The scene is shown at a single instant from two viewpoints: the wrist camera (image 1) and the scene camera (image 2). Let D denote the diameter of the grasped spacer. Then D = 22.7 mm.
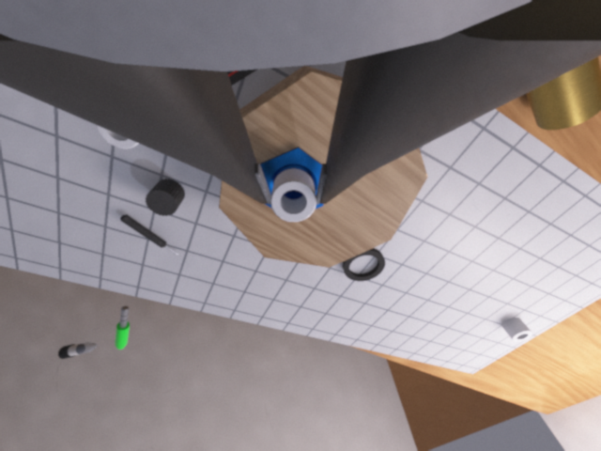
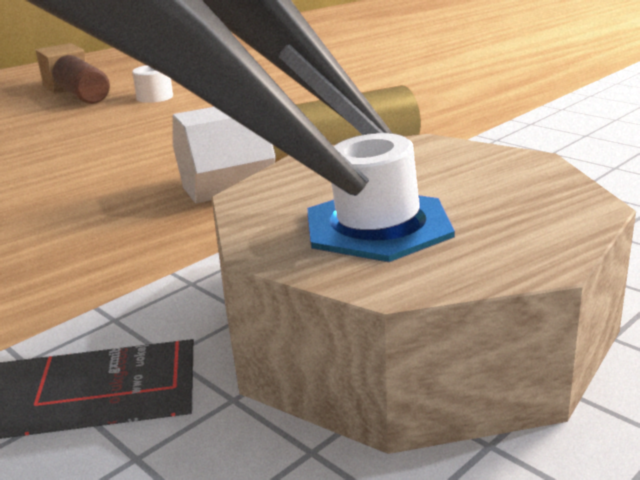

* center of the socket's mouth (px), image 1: [293, 186]
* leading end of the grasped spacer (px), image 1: [293, 188]
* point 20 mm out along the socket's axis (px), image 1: [295, 204]
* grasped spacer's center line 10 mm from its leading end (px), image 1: [293, 195]
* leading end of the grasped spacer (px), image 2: [377, 209]
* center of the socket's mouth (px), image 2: [377, 218]
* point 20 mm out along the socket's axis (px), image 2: [376, 150]
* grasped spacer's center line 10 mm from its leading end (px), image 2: [373, 176]
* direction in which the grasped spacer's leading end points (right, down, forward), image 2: [0.15, 0.88, 0.45]
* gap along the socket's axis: 2.7 mm
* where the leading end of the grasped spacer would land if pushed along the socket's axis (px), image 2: [377, 218]
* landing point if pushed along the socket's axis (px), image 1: [293, 186]

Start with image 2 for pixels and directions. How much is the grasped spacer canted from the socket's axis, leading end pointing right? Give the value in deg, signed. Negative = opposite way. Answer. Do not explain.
6

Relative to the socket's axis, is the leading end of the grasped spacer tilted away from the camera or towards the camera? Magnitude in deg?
1 degree away

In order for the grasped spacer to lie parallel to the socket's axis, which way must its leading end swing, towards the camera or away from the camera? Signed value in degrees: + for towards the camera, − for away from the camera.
1

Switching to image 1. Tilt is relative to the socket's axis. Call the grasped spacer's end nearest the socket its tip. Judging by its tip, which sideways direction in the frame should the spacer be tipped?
Left

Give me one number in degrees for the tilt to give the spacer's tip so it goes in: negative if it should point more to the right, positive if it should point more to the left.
+2°

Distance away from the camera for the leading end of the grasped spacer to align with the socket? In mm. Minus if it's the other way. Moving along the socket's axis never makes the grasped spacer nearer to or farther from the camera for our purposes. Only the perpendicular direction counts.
0.0
